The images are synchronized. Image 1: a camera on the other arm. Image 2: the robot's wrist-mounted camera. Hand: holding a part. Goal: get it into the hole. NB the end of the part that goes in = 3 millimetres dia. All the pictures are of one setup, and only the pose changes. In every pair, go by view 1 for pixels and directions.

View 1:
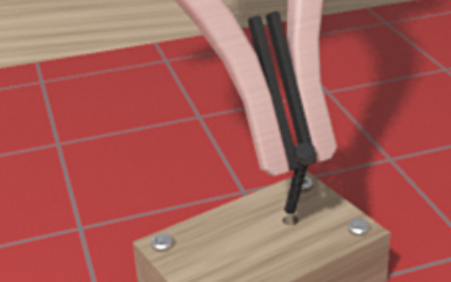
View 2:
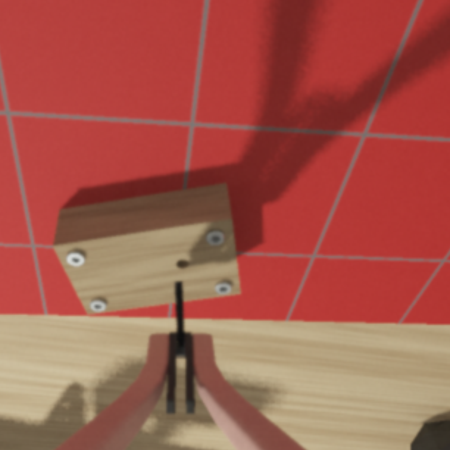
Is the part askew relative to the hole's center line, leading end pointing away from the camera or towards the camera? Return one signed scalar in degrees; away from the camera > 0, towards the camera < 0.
18
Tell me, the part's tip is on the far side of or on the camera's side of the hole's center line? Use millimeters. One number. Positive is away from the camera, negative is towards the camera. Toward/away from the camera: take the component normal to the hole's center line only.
-2.9
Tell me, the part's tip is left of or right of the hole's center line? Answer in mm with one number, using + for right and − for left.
-0.2

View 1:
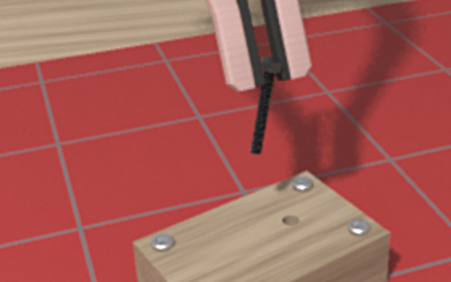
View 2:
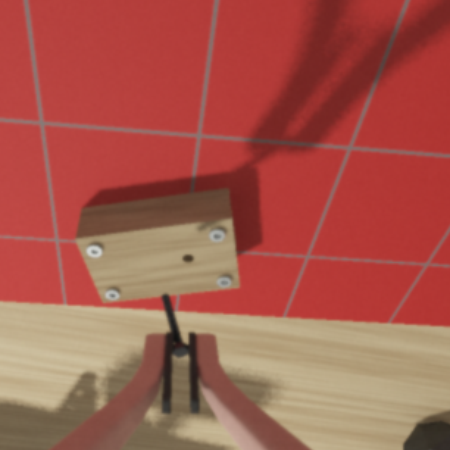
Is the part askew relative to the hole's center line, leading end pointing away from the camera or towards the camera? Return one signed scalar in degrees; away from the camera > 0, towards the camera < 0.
-8
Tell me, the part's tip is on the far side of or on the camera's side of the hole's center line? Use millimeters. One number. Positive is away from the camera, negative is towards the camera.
-0.3
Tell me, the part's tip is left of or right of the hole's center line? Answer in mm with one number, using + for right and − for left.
-8.4

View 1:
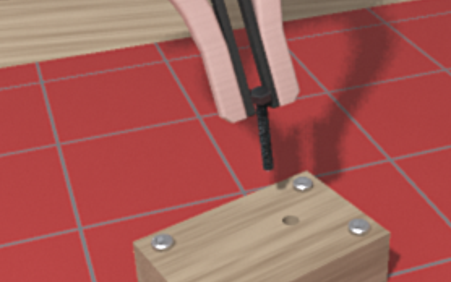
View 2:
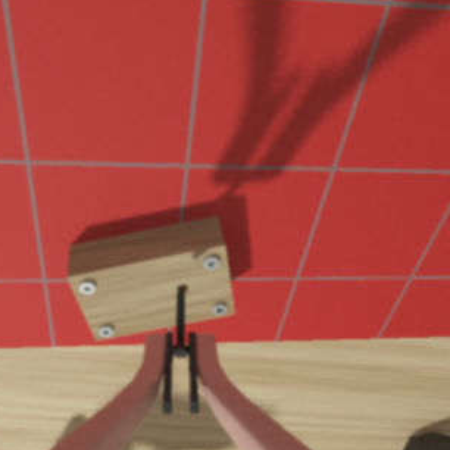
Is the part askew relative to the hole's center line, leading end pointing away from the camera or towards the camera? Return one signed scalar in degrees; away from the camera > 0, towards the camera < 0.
6
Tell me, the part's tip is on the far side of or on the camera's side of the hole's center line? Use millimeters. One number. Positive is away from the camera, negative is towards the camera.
7.3
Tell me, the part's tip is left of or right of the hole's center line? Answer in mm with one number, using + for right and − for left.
-5.5

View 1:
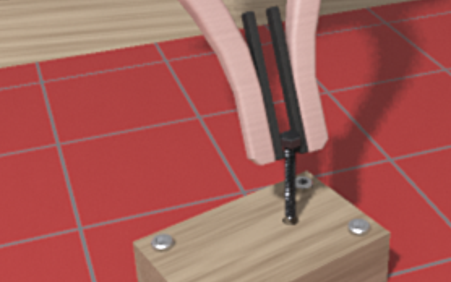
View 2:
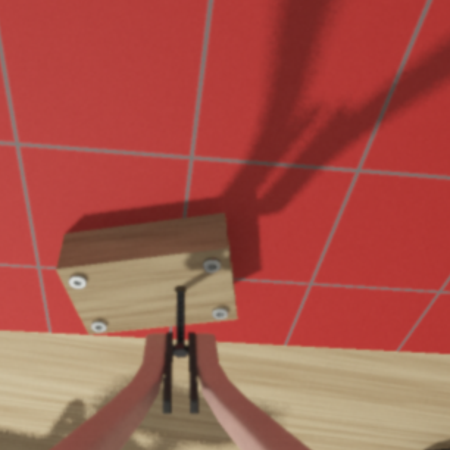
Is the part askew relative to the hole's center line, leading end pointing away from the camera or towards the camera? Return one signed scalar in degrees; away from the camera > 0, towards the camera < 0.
0
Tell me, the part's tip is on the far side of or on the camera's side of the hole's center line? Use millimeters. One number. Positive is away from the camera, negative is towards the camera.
0.0
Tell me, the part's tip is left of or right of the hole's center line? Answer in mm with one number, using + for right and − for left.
0.0
